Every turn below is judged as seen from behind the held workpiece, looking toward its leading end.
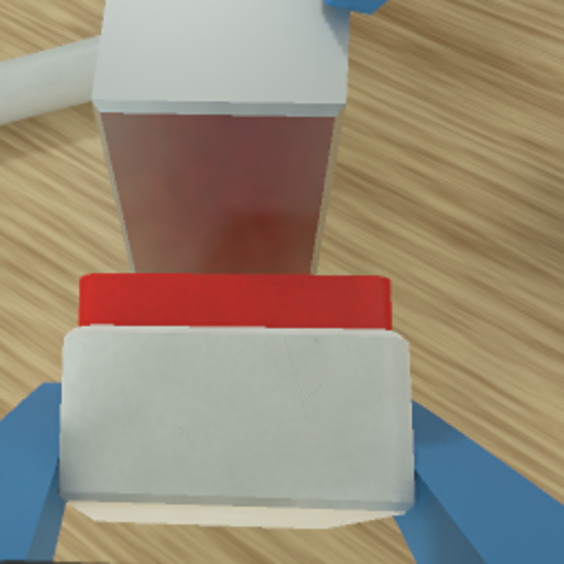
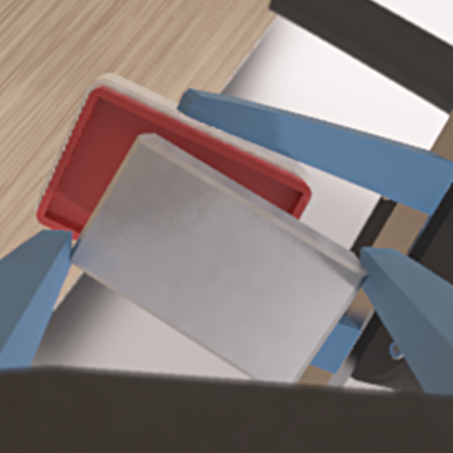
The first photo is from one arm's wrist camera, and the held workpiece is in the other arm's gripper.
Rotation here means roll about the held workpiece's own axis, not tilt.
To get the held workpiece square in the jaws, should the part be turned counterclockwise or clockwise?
Counterclockwise
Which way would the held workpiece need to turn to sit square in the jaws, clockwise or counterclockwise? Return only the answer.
Counterclockwise
